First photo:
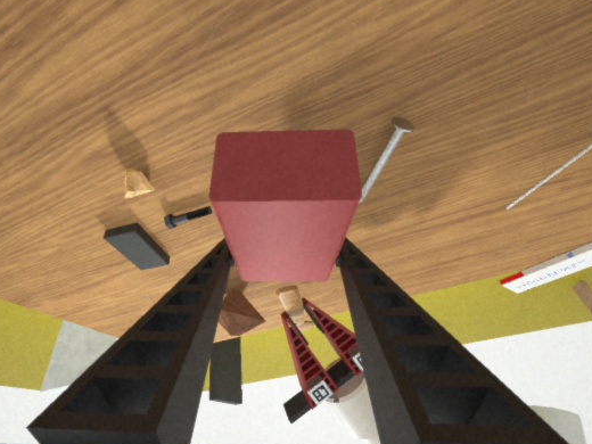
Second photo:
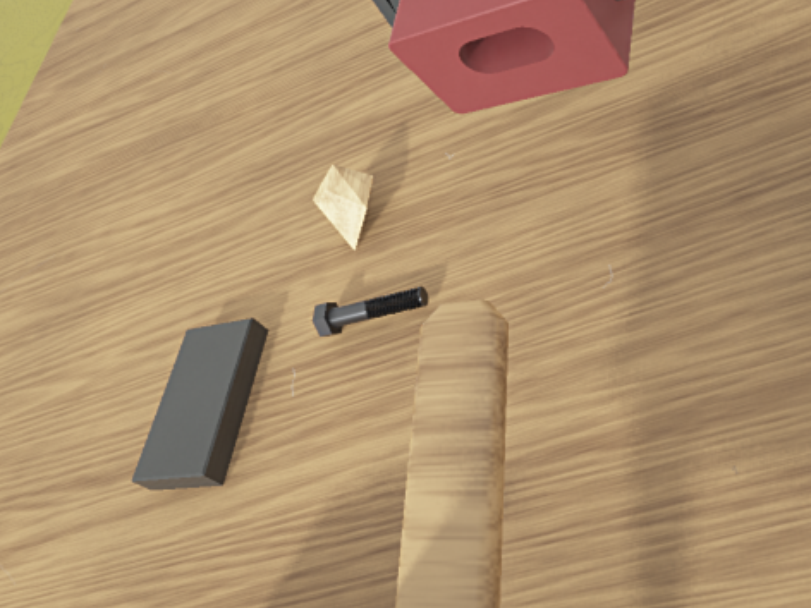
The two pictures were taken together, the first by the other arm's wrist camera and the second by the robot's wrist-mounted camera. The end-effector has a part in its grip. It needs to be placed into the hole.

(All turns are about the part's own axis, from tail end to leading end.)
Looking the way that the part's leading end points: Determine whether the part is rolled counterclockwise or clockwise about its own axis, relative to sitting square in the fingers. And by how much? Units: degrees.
23° counterclockwise
